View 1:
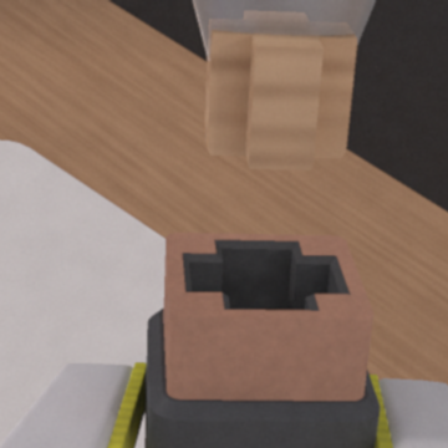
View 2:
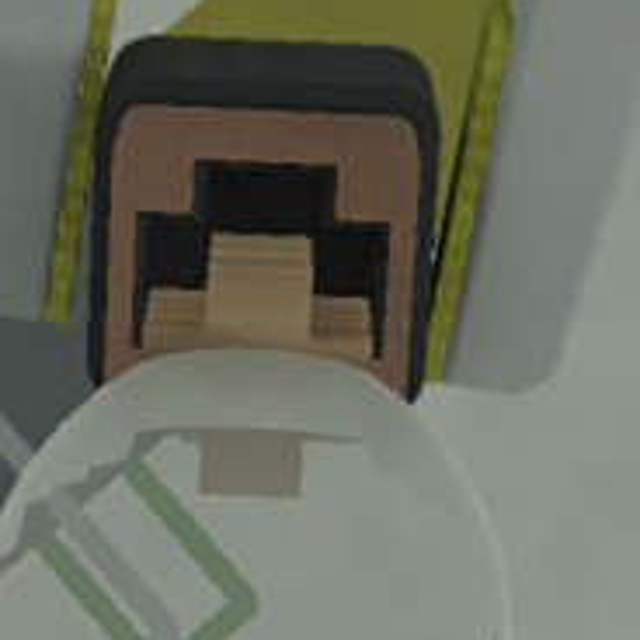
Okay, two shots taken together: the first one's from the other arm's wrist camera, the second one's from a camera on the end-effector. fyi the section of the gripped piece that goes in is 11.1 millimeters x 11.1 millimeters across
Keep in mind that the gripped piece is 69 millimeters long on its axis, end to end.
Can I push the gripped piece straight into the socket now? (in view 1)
Yes. It's lined up and straight, so guide it straight in.
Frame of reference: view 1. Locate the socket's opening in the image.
[263, 273]
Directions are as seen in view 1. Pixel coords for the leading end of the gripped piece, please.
[273, 146]
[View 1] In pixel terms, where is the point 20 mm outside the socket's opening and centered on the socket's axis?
[280, 43]
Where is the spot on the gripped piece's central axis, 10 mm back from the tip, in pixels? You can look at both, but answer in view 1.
[282, 24]
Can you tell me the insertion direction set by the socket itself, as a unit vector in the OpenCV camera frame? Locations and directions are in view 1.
[-0.04, 0.89, 0.46]
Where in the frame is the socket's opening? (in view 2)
[259, 285]
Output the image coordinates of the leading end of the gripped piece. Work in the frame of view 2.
[257, 338]
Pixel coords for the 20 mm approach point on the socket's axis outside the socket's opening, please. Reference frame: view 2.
[254, 381]
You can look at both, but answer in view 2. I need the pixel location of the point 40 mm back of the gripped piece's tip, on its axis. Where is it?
[244, 589]
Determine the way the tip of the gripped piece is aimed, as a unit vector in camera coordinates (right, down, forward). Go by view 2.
[0.05, -0.29, 0.96]
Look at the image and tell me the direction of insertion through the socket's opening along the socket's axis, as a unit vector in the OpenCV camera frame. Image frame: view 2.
[0.05, -0.29, 0.96]
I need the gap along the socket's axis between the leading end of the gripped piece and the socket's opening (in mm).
11.5 mm
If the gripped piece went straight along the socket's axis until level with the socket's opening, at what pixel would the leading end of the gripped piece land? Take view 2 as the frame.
[259, 285]
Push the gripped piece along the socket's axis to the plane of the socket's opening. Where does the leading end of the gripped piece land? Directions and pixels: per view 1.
[263, 273]
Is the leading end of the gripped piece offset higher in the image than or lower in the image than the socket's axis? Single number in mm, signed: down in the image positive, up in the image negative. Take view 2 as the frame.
0.0
